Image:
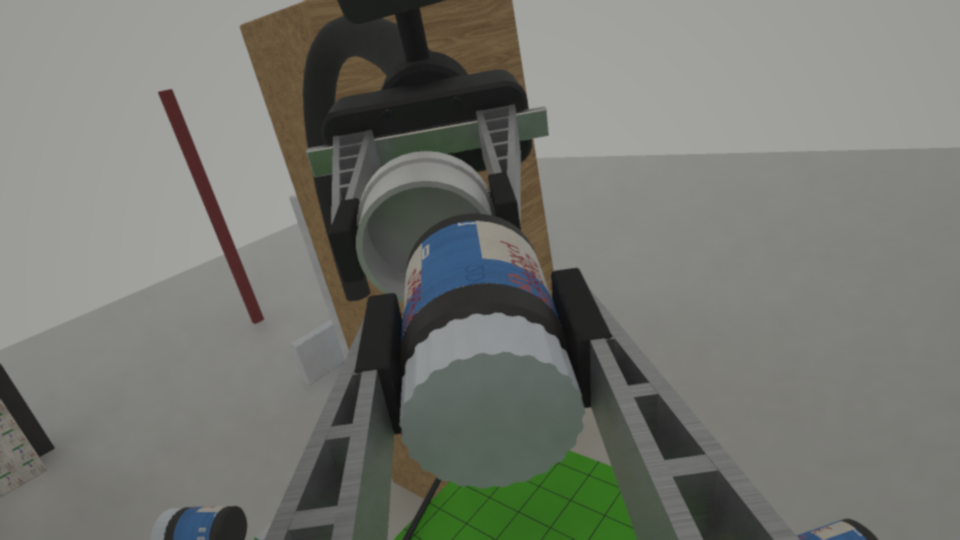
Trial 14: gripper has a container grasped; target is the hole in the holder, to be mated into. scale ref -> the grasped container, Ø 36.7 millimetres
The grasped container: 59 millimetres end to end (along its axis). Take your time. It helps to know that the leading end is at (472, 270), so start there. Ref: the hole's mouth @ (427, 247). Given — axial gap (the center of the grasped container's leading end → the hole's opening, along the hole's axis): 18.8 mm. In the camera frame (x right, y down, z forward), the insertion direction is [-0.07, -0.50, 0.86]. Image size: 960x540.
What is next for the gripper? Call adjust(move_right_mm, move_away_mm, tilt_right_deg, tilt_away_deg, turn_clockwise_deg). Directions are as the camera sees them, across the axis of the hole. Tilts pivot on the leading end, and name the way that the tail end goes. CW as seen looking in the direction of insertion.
adjust(-12.8, 1.5, 0, 0, 0)
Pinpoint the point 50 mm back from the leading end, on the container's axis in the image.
(488, 391)
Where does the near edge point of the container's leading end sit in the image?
(469, 217)
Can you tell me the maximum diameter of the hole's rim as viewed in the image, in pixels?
129 px
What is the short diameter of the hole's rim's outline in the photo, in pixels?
114 px
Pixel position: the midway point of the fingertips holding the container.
(477, 313)
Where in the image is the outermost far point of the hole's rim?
(432, 301)
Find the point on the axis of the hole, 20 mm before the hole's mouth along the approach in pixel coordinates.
(427, 280)
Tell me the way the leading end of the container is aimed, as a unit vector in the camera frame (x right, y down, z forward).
[-0.07, -0.50, 0.86]
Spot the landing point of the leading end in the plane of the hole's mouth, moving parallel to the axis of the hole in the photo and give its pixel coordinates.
(467, 240)
